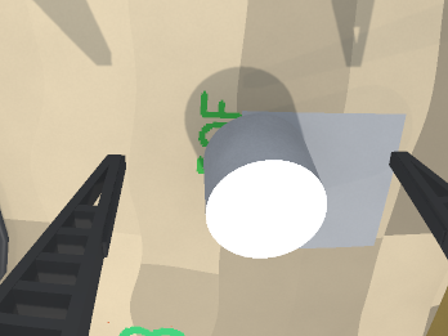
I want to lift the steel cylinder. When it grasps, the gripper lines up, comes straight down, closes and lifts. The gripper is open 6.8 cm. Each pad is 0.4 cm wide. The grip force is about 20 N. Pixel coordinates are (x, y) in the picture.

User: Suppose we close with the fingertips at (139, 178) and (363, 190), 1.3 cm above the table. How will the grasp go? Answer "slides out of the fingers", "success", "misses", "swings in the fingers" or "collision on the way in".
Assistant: success
